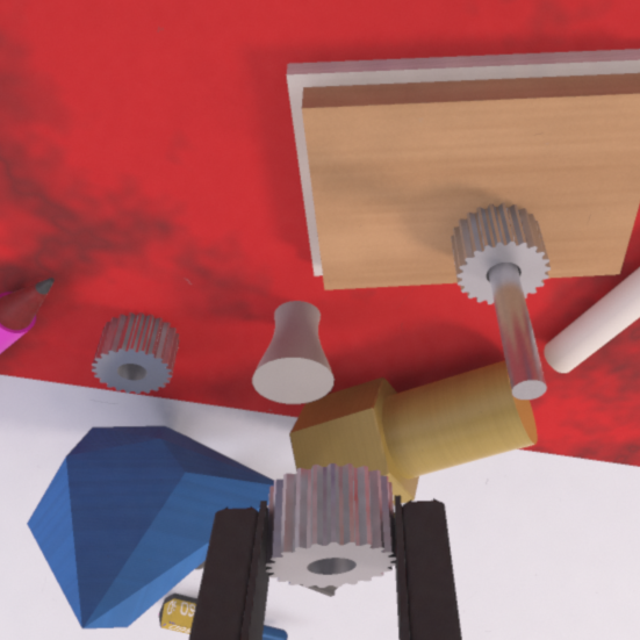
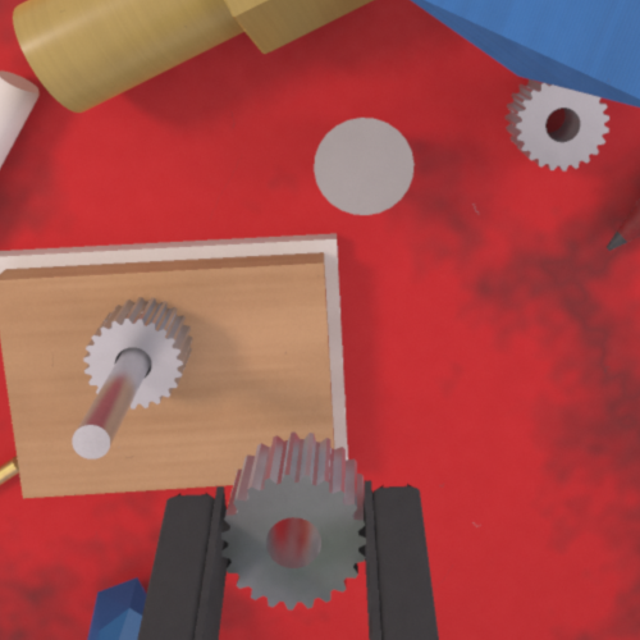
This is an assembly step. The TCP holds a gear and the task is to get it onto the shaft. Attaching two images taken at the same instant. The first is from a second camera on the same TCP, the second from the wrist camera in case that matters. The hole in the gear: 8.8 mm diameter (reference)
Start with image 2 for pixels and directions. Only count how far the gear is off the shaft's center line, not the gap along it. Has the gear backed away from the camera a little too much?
No
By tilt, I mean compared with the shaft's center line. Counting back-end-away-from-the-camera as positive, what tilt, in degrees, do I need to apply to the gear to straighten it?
3 degrees
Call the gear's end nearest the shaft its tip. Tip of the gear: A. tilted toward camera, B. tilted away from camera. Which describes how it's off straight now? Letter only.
B
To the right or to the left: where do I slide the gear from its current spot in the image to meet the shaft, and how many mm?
To the left, 39.5 mm
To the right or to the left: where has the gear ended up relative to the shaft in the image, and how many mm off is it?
To the right, 39.5 mm
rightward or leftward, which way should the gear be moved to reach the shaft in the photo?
leftward
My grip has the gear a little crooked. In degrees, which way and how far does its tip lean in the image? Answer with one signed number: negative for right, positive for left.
-2°
